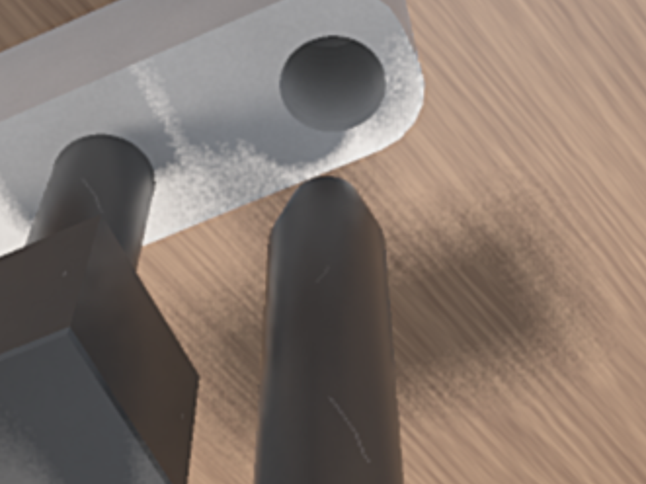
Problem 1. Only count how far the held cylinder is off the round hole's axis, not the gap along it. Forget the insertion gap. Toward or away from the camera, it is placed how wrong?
Too far away from the camera
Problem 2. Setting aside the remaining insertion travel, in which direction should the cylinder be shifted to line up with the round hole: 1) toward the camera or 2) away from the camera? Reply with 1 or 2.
1
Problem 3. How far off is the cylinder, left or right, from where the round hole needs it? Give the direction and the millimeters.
2.0 mm left
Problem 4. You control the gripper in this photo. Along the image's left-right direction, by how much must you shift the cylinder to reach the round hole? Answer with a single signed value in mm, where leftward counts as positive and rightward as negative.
-2.0 mm
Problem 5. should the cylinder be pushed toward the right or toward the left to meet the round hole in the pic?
toward the right
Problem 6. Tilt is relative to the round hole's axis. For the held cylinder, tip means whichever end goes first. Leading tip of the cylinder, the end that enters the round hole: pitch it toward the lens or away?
Away
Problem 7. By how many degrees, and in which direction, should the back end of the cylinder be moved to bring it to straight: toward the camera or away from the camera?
4°, toward the camera
